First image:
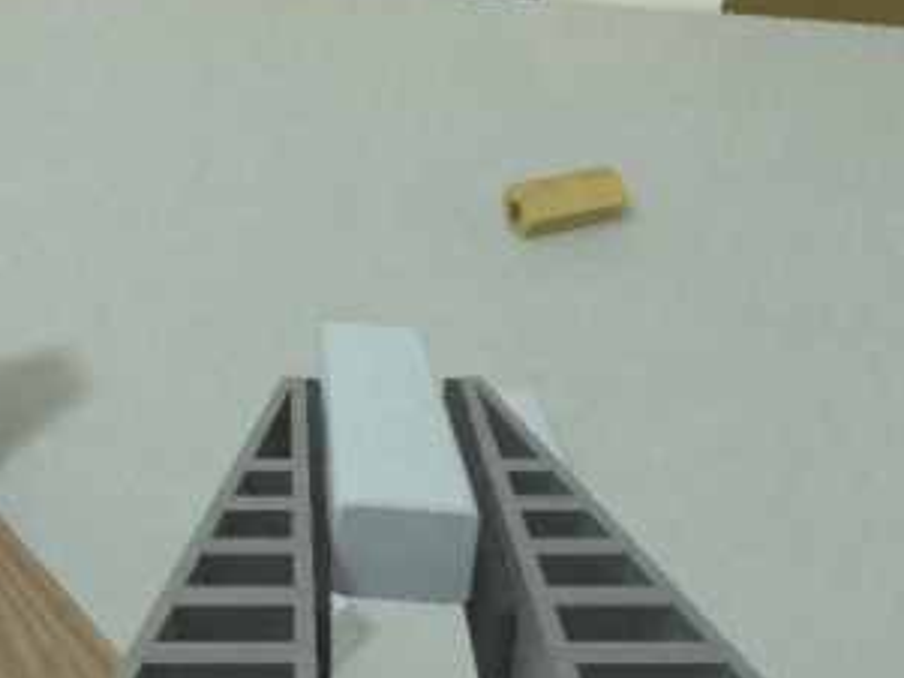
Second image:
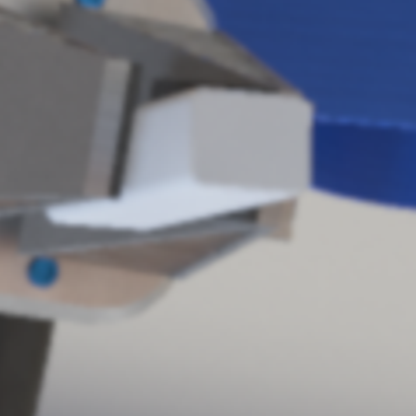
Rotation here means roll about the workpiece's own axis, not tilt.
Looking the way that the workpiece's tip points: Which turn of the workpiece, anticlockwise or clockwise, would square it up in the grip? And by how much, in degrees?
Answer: Anticlockwise, 5°

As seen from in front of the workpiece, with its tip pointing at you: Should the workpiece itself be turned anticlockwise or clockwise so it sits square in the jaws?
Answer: Clockwise

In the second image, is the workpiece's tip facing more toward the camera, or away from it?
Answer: Toward

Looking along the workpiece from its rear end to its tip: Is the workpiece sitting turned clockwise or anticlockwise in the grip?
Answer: Clockwise
